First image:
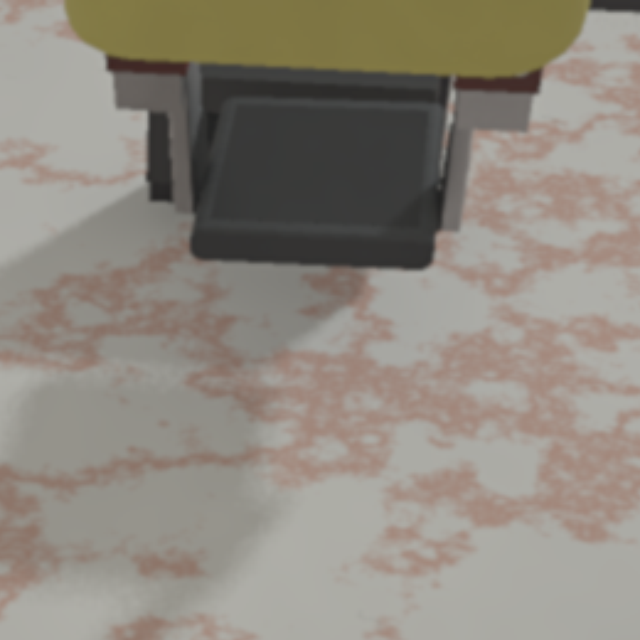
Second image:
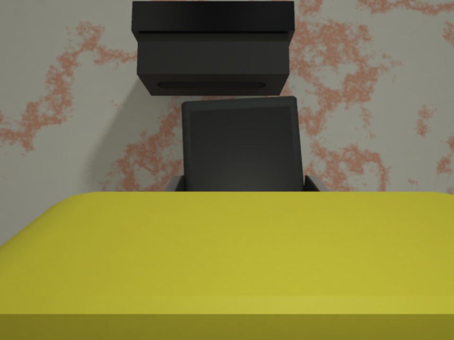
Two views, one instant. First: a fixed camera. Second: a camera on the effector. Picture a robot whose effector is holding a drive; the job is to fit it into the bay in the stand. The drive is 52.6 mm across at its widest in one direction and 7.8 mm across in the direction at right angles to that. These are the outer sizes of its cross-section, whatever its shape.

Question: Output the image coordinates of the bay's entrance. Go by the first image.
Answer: [280, 133]
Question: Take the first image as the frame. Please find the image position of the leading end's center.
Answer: [332, 114]
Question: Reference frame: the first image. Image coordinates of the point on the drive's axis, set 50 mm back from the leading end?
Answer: [316, 209]
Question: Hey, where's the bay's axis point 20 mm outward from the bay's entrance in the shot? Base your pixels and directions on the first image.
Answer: [269, 169]
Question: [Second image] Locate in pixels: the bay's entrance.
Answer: [211, 85]
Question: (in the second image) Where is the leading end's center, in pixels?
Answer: [238, 100]
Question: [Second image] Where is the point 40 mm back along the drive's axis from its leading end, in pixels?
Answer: [244, 187]
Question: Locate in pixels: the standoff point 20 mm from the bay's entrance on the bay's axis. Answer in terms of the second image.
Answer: [211, 124]
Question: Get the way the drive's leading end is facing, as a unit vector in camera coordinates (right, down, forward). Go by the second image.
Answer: [-0.05, -0.99, 0.12]
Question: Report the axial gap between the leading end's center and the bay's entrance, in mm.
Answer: 11.9 mm
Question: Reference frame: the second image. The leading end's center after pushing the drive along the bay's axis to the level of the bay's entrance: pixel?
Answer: [238, 76]
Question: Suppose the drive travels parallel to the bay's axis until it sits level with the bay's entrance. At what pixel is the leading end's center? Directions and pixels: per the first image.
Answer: [338, 93]
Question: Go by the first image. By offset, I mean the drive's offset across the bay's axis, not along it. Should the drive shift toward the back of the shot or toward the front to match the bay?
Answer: Toward the back
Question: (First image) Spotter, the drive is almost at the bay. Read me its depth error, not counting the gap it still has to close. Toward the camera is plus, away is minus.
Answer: +13.5 mm
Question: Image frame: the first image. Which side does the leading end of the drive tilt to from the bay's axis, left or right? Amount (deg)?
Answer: left, 3 degrees
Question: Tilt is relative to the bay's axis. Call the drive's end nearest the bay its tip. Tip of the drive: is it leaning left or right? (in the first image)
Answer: Left.
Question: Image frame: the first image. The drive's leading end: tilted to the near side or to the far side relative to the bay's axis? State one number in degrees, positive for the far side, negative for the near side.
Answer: 1
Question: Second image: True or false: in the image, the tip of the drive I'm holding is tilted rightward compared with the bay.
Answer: False
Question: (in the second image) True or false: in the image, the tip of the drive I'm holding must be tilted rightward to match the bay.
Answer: True
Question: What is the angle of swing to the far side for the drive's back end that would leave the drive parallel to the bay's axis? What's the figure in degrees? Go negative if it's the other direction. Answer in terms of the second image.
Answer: 0
